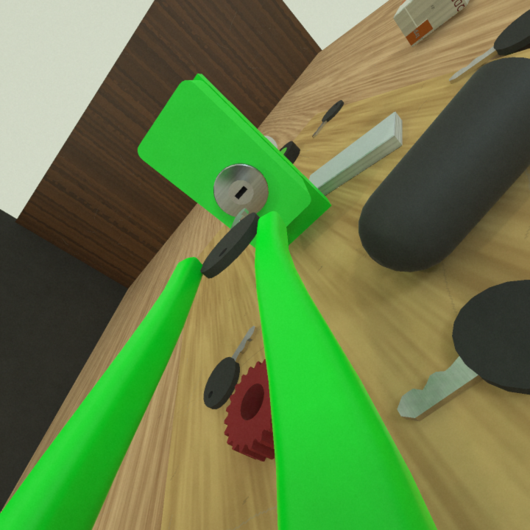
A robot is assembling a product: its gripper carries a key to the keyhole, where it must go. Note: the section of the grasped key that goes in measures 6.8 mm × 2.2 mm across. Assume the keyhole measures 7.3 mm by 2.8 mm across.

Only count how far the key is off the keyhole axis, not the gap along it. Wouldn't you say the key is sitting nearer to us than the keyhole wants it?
No
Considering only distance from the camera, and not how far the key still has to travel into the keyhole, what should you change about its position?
Move it closer to the camera
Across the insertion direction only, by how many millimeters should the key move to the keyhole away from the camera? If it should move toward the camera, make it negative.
-1.5 mm
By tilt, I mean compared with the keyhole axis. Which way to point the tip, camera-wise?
Toward the camera.
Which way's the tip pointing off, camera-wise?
Away from the camera.
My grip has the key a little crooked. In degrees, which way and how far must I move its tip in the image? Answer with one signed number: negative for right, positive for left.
5.0°
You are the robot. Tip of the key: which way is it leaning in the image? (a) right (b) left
a
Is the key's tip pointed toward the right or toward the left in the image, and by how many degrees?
Toward the right, 5.0°
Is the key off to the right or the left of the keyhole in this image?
The right
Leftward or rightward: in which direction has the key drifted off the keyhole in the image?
Rightward
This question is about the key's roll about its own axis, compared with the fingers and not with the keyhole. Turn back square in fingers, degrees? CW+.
+13.6°
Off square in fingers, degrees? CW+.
-13.6°
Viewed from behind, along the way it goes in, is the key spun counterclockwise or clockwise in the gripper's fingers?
counterclockwise
